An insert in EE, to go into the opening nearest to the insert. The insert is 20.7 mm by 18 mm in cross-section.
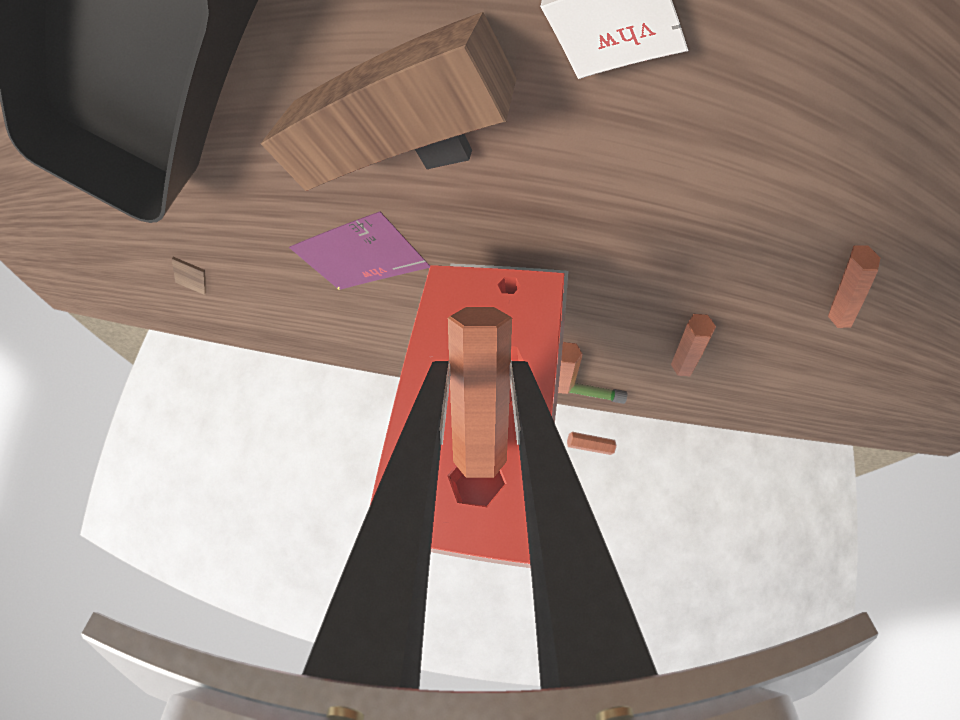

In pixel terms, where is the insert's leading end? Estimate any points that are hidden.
[479, 463]
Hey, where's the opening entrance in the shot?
[476, 479]
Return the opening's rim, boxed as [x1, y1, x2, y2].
[450, 454, 503, 505]
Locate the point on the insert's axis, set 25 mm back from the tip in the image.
[479, 410]
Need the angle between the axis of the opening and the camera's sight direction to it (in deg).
13°
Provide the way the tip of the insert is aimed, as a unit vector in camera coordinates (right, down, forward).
[0.00, 0.89, 0.45]
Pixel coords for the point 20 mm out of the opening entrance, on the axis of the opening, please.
[469, 468]
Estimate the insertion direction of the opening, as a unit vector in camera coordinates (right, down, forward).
[0.12, 0.45, 0.89]
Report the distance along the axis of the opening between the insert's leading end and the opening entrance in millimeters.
Hard to tell from nearly end-on: roughly 0 to 16 mm. A look from the side would settle it.
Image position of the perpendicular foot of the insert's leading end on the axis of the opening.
[474, 476]
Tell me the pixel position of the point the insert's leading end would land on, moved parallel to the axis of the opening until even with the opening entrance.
[482, 467]
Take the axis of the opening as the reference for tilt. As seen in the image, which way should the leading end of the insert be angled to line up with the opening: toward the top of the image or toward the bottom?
top
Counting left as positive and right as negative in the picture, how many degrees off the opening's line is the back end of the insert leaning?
-6°
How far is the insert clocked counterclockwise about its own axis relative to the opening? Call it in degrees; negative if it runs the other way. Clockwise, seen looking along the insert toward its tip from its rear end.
12
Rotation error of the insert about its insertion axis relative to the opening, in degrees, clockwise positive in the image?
-12
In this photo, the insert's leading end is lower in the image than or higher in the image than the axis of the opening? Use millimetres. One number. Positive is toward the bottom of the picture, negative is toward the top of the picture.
-5.1
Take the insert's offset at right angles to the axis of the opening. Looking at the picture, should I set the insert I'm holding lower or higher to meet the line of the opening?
lower
